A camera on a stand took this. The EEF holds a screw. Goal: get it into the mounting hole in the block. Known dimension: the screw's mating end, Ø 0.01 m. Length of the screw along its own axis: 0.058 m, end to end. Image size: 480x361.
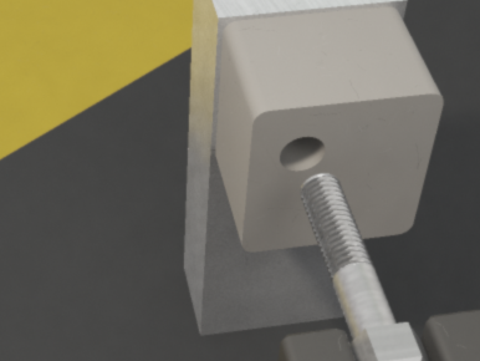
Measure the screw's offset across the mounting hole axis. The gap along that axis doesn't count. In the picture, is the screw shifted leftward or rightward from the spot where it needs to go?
It's shifted rightward.

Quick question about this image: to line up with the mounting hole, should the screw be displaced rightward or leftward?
It should be displaced leftward.

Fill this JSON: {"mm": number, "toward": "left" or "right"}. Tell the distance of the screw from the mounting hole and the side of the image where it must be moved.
{"mm": 1.0, "toward": "left"}

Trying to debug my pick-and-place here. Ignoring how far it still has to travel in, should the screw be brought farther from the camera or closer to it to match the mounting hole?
Farther

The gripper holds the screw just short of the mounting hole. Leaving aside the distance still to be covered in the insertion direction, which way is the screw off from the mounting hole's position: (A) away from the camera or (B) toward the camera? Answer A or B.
B

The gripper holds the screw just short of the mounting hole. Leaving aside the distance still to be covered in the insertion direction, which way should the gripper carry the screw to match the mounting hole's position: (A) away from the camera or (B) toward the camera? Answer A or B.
A
